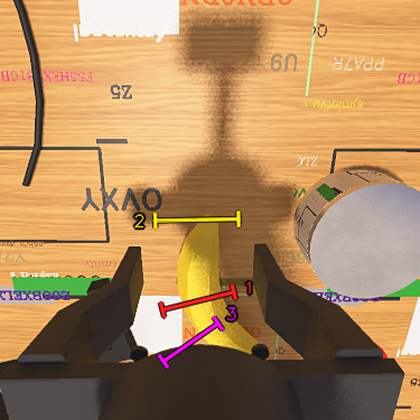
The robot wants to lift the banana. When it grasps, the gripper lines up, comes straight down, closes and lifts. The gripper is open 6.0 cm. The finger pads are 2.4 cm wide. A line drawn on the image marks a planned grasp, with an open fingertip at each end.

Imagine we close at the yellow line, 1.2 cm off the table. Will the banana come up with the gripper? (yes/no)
no
